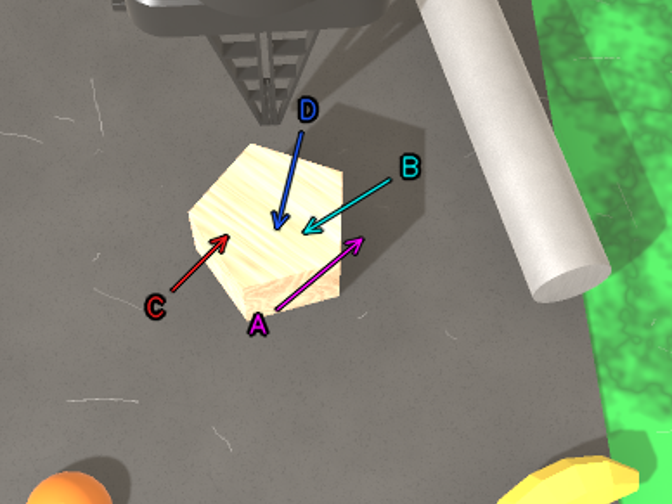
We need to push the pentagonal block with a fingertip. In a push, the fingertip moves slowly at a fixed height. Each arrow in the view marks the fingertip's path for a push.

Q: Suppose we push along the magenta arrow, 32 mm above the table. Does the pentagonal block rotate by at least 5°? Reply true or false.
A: true
